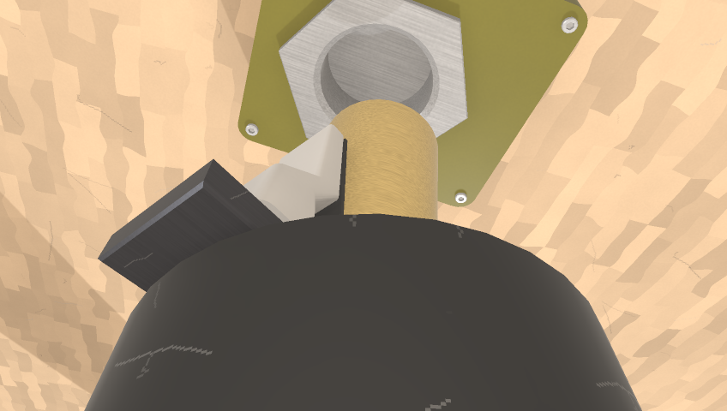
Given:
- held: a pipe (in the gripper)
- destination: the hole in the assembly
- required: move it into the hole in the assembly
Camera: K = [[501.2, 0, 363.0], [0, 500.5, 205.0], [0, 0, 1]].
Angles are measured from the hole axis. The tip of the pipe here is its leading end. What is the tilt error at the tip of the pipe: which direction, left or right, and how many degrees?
Right, 2°
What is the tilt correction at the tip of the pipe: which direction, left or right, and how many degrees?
Left, 2°
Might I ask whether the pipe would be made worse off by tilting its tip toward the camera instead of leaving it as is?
No
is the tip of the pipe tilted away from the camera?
yes
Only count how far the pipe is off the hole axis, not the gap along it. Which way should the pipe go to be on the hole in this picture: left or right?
left
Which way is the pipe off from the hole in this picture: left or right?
right
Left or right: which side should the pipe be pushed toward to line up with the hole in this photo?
left
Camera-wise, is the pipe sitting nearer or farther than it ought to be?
farther
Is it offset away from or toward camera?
Away
